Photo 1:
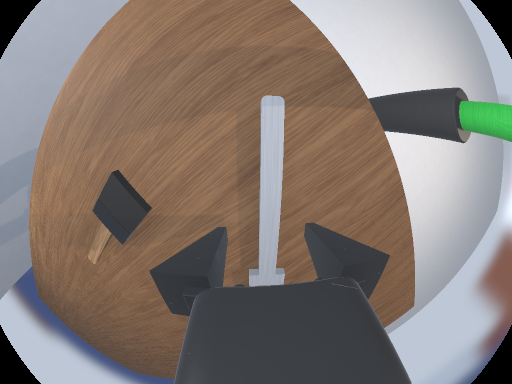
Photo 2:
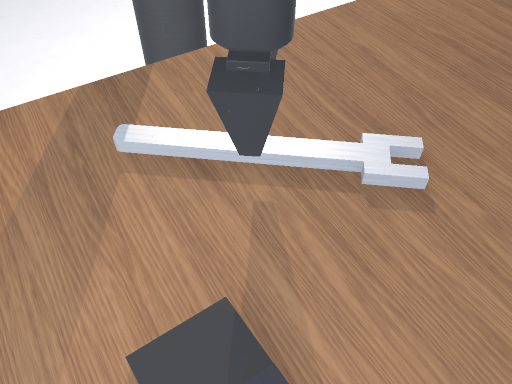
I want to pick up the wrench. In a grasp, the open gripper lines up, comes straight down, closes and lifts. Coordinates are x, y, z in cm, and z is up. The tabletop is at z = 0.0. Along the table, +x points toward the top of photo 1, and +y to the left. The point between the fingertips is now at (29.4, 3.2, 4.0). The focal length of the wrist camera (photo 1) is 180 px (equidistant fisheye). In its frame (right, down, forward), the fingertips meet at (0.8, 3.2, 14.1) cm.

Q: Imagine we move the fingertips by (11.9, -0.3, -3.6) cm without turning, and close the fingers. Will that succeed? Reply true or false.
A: false
